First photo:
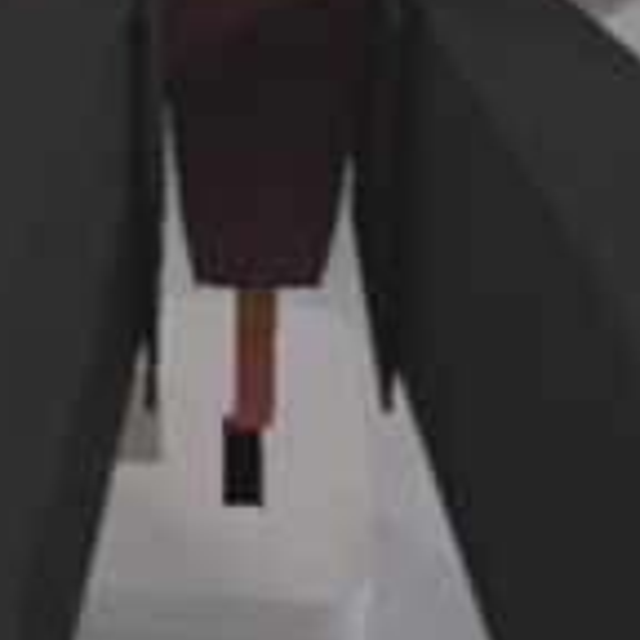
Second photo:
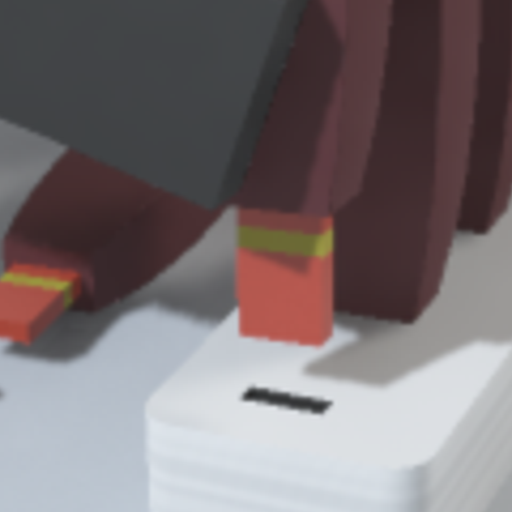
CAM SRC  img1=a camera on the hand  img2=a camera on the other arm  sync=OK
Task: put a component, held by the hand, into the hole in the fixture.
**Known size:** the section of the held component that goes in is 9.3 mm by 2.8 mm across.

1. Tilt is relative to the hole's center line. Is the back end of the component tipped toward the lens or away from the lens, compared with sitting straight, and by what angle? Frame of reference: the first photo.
Toward the lens, 3°
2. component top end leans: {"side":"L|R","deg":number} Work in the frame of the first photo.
{"side":"L","deg":4}
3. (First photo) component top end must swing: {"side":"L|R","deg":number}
{"side":"R","deg":4}
